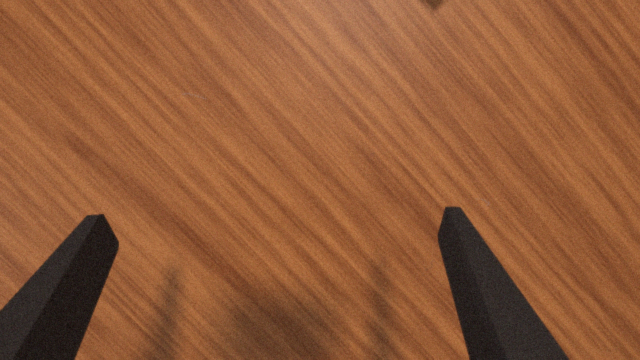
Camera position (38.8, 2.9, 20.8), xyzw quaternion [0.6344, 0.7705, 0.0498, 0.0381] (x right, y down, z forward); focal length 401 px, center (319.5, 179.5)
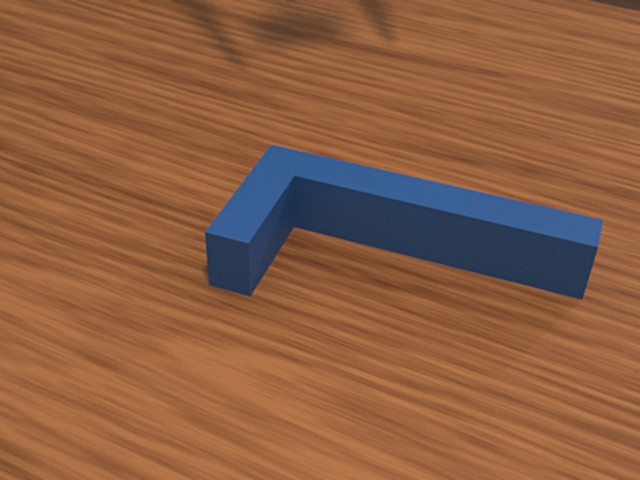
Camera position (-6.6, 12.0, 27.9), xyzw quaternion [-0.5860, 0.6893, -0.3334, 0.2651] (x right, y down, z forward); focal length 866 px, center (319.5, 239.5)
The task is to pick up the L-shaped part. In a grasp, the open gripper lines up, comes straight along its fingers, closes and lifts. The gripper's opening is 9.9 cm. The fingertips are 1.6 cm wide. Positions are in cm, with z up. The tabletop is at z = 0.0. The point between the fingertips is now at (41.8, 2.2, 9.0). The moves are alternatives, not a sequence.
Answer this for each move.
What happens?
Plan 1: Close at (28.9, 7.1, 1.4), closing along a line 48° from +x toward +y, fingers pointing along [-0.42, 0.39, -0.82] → A finger hits the L-shaped part on the way in.
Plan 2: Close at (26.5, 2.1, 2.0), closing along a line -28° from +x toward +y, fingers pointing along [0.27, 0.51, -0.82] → It's held firmly, and lifts cleanly.
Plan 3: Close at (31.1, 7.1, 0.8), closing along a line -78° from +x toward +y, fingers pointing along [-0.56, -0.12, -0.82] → A finger catches its edge, and pushes it aside.
